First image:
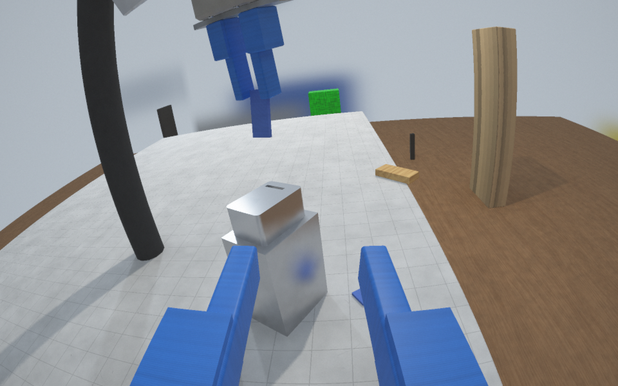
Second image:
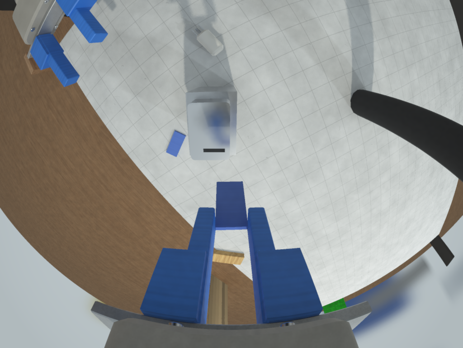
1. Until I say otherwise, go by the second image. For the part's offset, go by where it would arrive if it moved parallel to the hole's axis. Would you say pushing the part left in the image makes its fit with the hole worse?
No
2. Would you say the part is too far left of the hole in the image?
No
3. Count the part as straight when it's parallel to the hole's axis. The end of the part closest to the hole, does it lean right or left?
It leans left.
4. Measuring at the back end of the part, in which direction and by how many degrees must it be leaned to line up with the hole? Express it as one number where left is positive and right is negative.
+2°
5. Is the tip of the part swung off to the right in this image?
No.
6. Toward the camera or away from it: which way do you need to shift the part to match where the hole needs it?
Toward
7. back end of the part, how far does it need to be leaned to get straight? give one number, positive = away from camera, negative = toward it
-9°
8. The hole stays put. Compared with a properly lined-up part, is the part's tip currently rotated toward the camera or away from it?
The tip is rotated 9° toward the camera.
